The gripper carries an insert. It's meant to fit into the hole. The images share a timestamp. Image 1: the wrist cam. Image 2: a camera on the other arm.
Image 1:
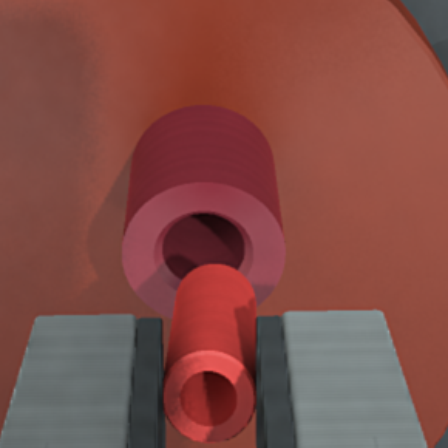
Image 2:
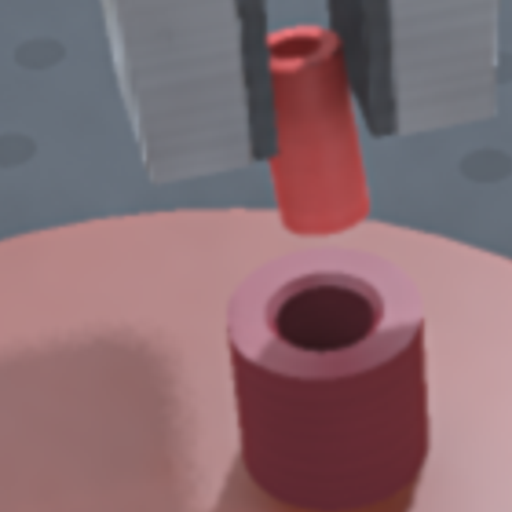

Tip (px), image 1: [215, 303]
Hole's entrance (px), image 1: [203, 254]
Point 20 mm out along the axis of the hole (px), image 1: [205, 400]
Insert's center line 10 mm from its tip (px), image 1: [211, 359]
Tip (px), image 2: [325, 213]
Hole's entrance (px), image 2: [324, 311]
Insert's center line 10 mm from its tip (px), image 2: [306, 110]
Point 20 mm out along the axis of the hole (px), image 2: [309, 131]
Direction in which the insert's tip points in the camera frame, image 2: [0.12, 0.84, 0.53]
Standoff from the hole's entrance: 10 mm
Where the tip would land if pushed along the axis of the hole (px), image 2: [332, 297]
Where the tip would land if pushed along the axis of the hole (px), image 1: [214, 241]
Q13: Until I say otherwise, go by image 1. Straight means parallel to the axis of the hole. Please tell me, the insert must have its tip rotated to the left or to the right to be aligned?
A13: To the left.
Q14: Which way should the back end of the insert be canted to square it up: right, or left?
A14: It should be canted right.
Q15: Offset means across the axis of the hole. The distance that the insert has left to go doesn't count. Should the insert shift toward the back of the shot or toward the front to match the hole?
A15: Toward the back
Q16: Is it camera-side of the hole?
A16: Yes.
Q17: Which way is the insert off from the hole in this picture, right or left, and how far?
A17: Right, 1 mm
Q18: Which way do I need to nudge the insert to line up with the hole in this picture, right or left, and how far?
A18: Left, 1 mm
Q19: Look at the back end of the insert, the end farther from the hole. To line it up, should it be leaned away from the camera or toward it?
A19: Away
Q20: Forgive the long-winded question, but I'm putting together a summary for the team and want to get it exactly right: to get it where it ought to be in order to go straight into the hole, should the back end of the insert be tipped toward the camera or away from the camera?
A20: Away
